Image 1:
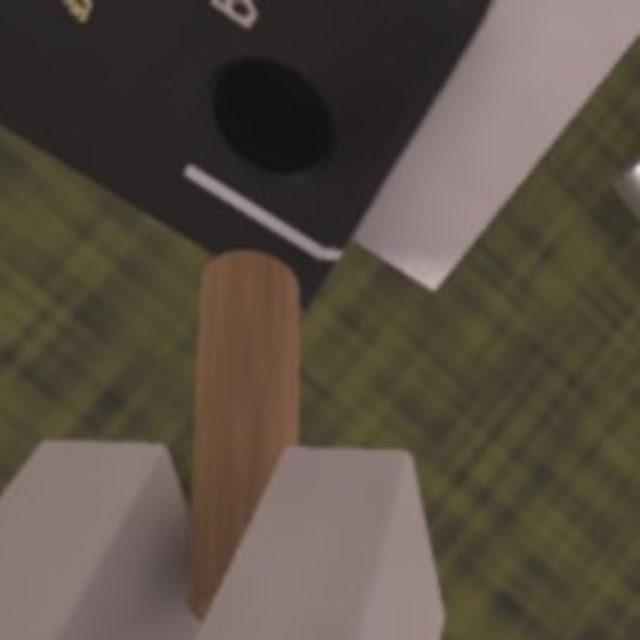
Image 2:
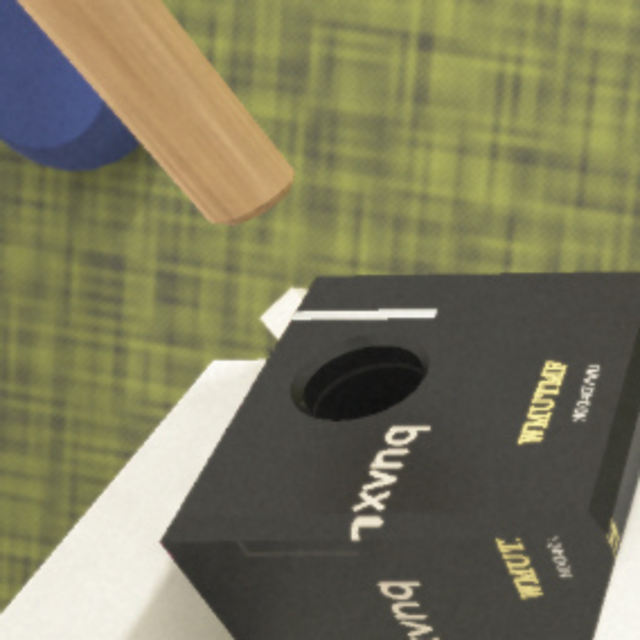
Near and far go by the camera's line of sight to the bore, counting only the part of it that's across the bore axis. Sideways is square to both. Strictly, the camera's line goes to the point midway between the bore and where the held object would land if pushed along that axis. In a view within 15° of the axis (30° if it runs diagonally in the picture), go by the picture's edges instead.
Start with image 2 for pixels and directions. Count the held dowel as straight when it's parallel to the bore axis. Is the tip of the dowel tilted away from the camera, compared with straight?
No

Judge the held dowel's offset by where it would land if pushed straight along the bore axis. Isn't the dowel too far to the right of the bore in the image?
No

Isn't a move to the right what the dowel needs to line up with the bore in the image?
Yes

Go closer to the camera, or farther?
Closer.

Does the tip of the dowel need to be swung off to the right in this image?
No.
